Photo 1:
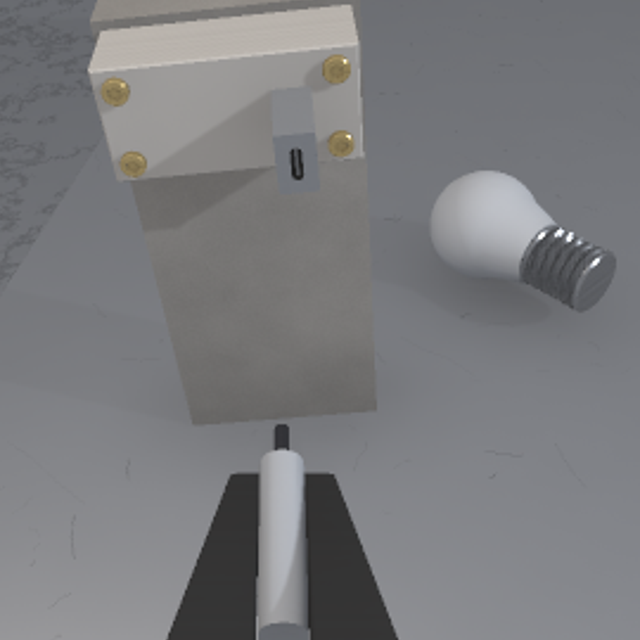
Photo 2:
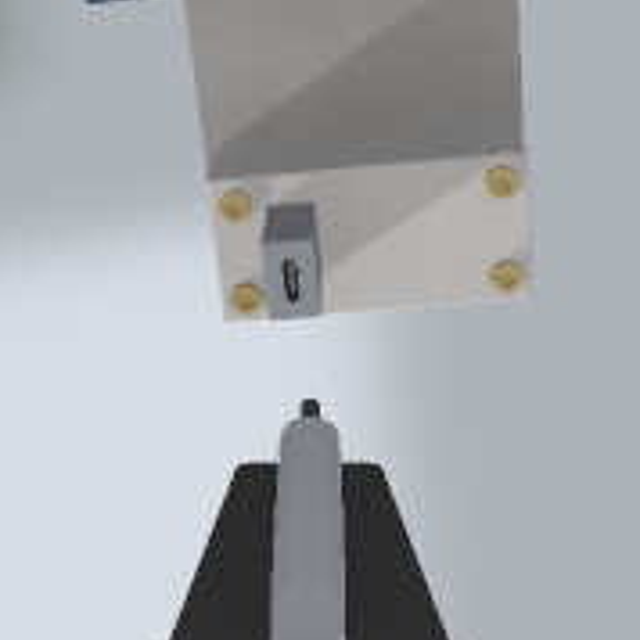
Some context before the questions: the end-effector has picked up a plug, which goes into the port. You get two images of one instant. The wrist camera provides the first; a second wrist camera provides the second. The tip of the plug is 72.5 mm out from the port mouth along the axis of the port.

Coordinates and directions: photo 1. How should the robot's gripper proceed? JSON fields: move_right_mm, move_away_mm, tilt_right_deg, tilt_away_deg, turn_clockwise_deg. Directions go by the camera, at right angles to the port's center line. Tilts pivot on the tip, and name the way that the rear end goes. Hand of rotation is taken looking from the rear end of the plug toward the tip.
{"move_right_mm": 5.1, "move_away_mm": -9.4, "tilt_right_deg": 1, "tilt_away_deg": 2, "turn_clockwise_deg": -6}
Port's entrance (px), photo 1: (296, 164)
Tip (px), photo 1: (281, 439)
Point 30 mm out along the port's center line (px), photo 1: (301, 244)
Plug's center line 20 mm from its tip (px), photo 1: (282, 537)
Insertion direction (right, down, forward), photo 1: [-0.02, -0.67, 0.74]
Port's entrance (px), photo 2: (291, 280)
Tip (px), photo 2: (310, 426)
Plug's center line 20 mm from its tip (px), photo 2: (309, 520)
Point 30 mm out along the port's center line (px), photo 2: (285, 350)
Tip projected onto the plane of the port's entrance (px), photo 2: (317, 231)
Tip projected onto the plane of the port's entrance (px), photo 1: (276, 200)
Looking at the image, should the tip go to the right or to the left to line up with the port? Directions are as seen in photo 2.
Left
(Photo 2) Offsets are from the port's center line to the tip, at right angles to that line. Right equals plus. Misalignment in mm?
4.2 mm
